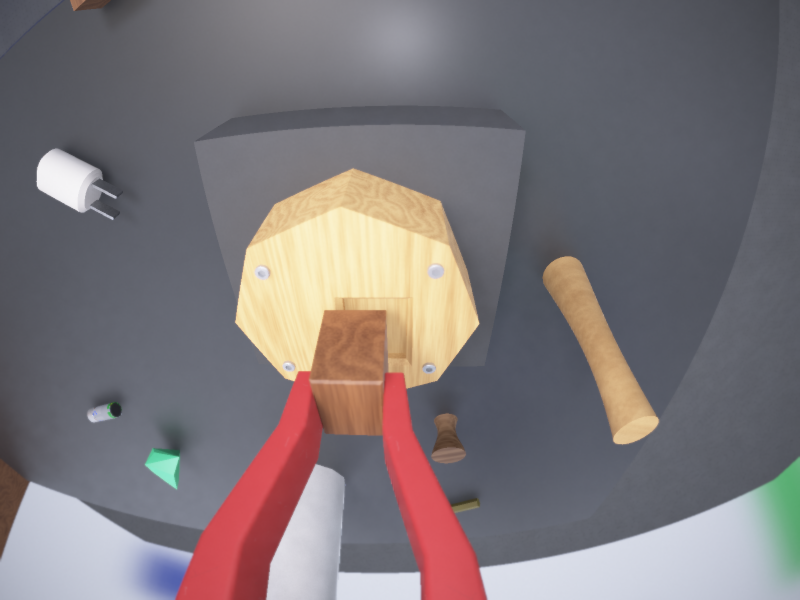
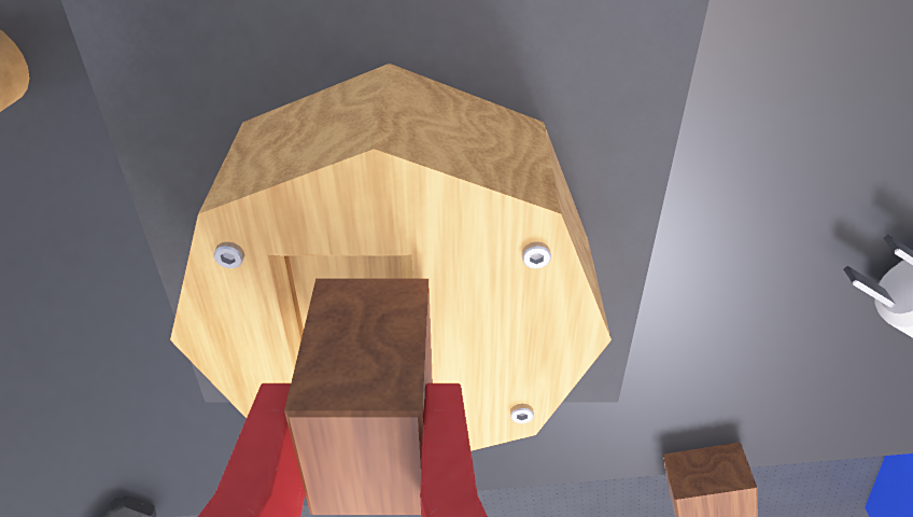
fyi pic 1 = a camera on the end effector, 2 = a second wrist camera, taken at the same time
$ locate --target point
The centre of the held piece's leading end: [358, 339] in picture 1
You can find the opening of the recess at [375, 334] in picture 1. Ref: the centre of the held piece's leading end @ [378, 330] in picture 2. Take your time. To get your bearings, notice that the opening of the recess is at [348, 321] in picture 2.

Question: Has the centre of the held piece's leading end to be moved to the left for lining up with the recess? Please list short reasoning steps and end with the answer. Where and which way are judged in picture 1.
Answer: Leading end at [358, 339], recess at [375, 334]
Gap along the axis ≈ 2.2 mm
Pushed straight in, it lands at [359, 334]
Its miss has a component of 16.7 px to the left
Scale that way ≈ 3.11 px/mm
Offset = 16.7 / 3.11 = 5.4 mm
Answer: no
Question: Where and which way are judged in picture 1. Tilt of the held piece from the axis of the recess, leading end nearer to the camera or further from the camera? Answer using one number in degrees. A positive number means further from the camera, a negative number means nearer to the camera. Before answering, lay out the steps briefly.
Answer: If it were straight, the held piece would be seen about 45° from end-on
It's seen about 45° from end-on
Its back end leans 45 - 45 = 0°
Answer: 0
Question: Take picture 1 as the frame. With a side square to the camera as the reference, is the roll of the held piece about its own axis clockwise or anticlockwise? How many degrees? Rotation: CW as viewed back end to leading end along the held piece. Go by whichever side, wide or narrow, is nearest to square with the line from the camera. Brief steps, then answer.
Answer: Across its leading end, its midline runs from [331, 339] to [385, 339]
Square to the camera, that would run from [331, 336] to [385, 342]
So it's rolled about 9° anticlockwise
Answer: anticlockwise, 9°
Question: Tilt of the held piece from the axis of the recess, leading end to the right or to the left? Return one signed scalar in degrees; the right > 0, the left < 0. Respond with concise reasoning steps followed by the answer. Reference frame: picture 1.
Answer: Leading end at [358, 339]
20 mm back along its center line: [352, 389]
If it were straight, that would be at [352, 389]
The difference has a component of 0.0 px to the left
At about 3.55 px/mm, that's 0.0 / 3.55 = 0.0 mm
Its back end leans asin(0.0 / 20) = 0° that way
Answer: 0
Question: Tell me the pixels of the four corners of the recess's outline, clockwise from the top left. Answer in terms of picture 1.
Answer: [341, 302], [406, 302], [406, 362], [349, 362]
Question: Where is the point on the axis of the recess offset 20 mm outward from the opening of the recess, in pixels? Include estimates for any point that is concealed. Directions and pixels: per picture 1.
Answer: [372, 383]
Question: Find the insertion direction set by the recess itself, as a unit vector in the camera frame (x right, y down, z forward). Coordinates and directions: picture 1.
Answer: [0.00, -0.63, 0.77]
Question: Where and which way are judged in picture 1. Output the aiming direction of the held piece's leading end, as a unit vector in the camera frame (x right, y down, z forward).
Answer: [0.00, -0.63, 0.77]
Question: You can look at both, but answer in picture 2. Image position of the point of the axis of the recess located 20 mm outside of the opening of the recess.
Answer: [333, 412]
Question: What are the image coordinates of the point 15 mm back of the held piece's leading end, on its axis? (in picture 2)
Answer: [369, 399]
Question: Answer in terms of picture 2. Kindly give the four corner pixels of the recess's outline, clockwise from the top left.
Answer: [281, 263], [400, 263], [407, 371], [304, 371]
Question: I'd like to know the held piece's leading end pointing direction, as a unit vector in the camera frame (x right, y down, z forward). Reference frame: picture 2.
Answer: [0.00, -0.63, 0.77]
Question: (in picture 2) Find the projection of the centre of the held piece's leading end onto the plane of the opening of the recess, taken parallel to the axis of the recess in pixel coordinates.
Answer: [379, 321]
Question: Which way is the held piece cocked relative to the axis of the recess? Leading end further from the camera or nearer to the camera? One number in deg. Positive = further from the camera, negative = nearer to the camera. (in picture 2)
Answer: 0
